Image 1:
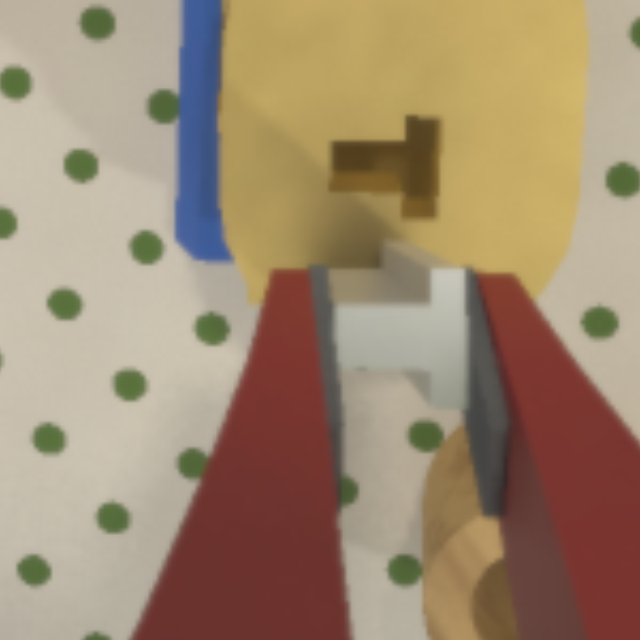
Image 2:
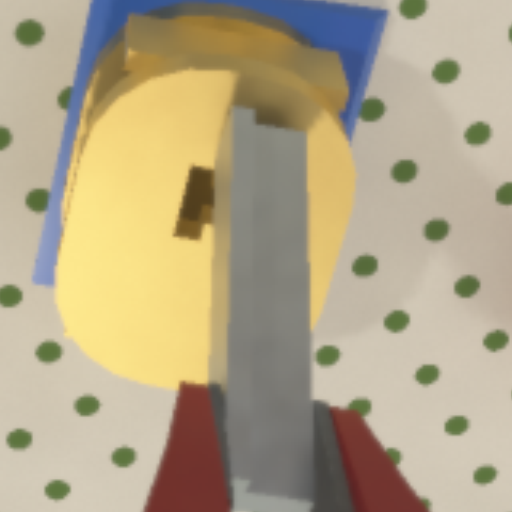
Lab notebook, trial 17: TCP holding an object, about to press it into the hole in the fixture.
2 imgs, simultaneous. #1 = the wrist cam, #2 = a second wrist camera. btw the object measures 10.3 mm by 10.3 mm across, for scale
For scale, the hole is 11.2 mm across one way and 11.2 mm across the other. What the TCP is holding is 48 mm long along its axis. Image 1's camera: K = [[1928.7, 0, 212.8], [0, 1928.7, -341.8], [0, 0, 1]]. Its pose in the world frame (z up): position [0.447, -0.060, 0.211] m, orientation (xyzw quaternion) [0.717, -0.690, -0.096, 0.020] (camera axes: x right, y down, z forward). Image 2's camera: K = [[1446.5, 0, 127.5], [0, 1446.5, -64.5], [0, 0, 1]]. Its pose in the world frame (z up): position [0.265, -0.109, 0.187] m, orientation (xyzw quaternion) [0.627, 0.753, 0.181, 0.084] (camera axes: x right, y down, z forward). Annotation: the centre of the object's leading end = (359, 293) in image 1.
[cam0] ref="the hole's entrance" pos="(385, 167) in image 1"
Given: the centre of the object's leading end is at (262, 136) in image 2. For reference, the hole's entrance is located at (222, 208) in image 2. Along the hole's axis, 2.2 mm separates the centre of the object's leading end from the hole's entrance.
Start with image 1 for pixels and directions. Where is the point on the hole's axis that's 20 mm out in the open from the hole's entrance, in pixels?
(404, 260)

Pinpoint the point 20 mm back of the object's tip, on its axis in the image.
(373, 308)

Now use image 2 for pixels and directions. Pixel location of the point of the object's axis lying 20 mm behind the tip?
(262, 271)

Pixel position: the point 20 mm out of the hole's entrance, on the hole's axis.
(231, 297)

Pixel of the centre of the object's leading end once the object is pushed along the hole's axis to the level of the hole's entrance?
(261, 128)

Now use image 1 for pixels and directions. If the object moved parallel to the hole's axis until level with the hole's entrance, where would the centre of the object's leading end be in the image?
(357, 283)

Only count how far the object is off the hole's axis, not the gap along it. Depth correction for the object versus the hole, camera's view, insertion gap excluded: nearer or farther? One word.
nearer

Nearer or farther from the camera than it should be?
farther

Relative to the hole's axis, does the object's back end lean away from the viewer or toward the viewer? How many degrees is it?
23.7 deg toward

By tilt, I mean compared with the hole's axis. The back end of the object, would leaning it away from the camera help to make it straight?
Yes

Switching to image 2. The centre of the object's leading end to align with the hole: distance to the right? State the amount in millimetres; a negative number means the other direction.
-6.4
